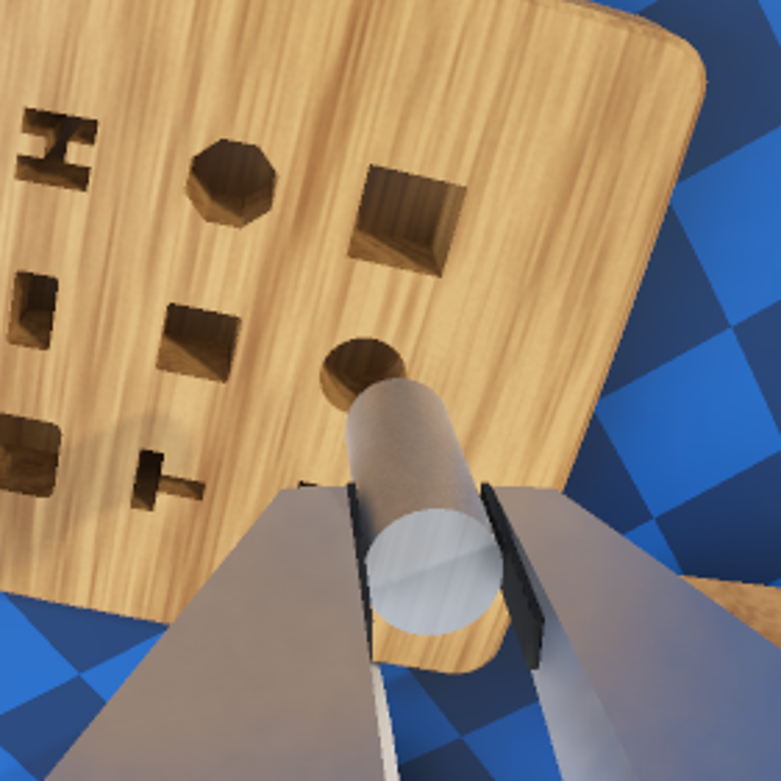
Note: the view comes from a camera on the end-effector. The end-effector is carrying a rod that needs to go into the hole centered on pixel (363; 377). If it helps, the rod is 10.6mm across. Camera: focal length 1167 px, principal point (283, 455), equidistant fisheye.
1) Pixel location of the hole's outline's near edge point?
(358, 338)
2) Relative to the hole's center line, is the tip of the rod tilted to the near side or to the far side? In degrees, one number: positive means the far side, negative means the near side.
9
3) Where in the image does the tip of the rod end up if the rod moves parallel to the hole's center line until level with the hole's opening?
(381, 319)
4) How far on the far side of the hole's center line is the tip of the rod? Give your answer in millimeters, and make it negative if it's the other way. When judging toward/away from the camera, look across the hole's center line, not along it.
-8
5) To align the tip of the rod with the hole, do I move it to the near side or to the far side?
far side
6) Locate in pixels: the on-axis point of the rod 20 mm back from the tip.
(417, 506)
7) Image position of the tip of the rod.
(397, 428)
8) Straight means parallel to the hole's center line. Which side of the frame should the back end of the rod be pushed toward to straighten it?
Left
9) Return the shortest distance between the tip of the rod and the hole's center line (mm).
8
